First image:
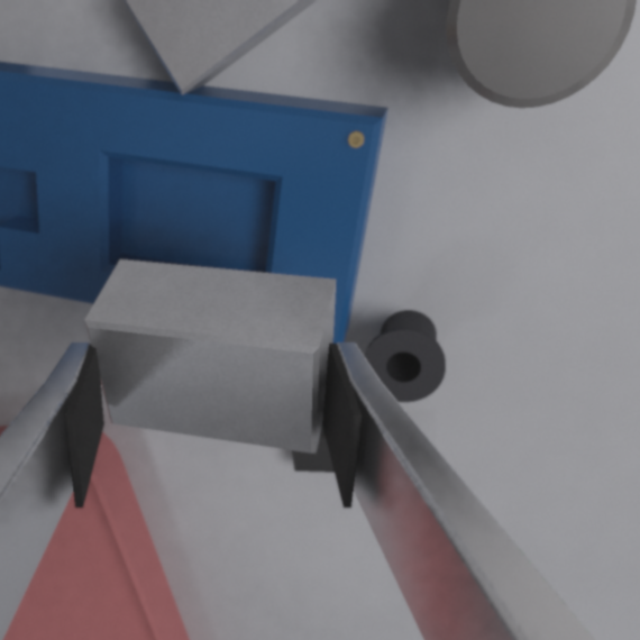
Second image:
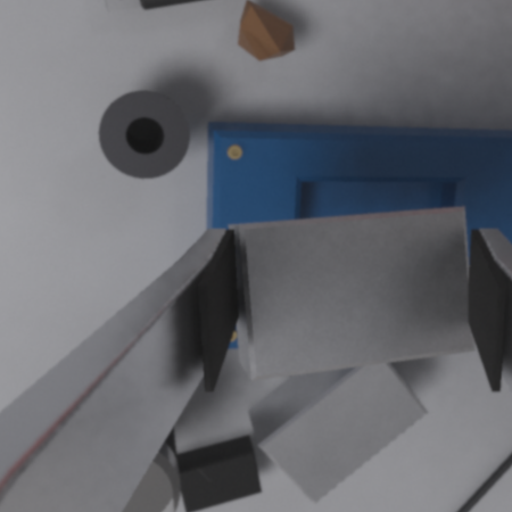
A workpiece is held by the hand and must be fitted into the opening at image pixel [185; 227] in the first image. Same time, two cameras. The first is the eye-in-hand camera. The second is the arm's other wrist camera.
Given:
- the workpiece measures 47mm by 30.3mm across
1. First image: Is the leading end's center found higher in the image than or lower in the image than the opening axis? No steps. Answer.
lower
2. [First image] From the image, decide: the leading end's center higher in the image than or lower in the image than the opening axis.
lower
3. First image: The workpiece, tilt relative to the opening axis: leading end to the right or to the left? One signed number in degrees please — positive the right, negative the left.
-1
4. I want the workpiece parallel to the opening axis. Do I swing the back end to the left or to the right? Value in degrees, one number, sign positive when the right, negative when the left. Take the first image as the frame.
-1
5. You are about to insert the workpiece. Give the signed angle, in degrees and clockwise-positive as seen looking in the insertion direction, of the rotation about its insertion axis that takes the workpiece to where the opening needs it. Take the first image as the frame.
+4°
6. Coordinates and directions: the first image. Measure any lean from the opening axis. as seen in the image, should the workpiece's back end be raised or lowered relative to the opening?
it should be raised.
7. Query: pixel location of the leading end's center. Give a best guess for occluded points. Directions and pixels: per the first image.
(229, 321)
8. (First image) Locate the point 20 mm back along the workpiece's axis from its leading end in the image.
(206, 382)
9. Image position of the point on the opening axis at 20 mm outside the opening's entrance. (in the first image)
(161, 249)
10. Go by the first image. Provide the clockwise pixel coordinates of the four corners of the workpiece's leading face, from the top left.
(126, 261), (331, 279), (327, 379), (145, 356)
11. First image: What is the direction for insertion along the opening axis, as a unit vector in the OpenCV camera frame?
[0.28, -0.49, 0.83]
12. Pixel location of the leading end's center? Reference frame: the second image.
(336, 282)
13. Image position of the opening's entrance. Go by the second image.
(379, 235)
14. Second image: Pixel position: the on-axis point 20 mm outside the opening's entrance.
(402, 256)
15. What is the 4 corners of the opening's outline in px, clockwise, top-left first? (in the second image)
(303, 183), (459, 183), (448, 282), (297, 288)
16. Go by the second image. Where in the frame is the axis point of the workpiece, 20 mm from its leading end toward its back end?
(359, 289)
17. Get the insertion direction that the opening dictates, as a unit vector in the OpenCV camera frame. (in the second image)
[-0.28, -0.27, 0.92]
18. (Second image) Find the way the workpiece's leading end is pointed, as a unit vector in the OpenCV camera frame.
[-0.26, 0.00, 0.97]
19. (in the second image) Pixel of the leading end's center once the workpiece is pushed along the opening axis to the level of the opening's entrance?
(293, 225)
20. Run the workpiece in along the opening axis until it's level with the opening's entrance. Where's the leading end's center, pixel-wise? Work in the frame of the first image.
(274, 253)
